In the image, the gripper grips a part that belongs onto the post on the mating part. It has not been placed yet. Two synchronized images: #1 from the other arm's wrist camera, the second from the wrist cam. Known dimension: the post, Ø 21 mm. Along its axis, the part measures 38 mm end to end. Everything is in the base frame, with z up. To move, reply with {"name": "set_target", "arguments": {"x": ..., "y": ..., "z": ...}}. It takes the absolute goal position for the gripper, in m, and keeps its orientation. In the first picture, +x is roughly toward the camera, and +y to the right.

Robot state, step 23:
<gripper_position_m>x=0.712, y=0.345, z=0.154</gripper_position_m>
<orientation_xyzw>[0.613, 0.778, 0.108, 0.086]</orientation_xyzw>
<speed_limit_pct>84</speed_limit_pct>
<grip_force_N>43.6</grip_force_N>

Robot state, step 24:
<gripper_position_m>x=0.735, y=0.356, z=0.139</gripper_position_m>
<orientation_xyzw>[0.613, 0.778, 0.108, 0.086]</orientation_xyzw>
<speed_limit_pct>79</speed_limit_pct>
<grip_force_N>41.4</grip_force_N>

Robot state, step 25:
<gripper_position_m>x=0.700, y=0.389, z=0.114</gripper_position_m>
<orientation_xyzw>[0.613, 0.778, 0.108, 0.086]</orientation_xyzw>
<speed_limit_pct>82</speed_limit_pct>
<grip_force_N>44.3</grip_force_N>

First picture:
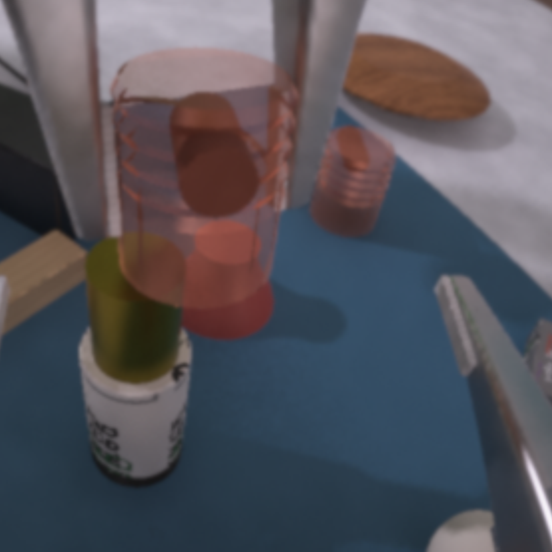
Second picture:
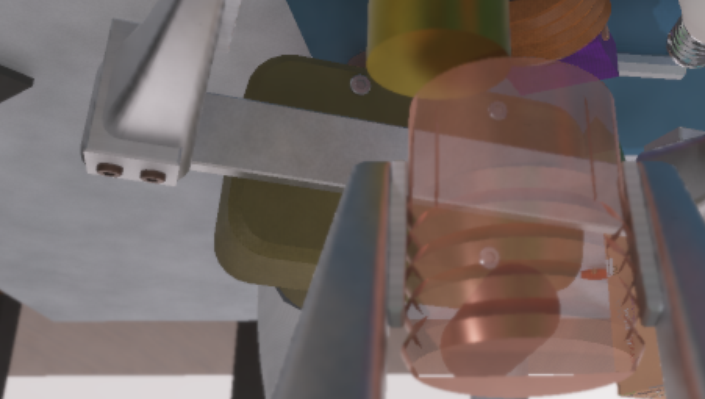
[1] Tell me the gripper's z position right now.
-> 0.114 m
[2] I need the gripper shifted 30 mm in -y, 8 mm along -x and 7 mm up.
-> {"name": "set_target", "arguments": {"x": 0.692, "y": 0.359, "z": 0.121}}
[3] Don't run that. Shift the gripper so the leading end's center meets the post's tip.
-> {"name": "set_target", "arguments": {"x": 0.697, "y": 0.377, "z": 0.109}}
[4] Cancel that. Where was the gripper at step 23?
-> x=0.712, y=0.345, z=0.154
